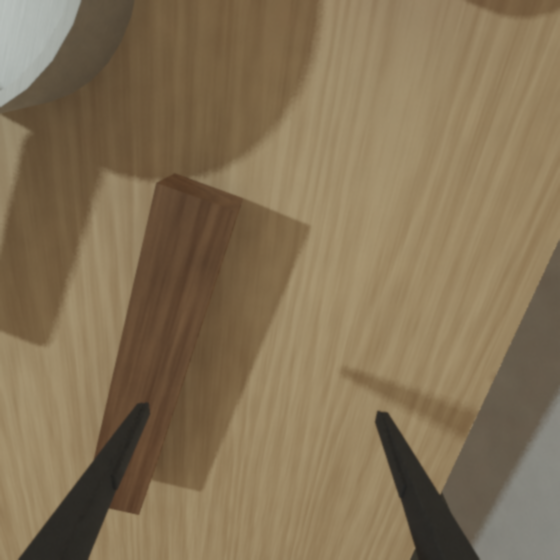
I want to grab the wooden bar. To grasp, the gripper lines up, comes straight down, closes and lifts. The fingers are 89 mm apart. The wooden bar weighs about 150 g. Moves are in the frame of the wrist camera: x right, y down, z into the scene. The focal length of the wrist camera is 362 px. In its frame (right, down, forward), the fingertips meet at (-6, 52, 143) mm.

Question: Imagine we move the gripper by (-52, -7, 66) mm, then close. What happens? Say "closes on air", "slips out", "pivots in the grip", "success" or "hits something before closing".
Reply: success

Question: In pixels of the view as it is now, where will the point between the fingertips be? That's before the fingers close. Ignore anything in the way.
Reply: (179, 358)

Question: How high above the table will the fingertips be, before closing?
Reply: 18 mm
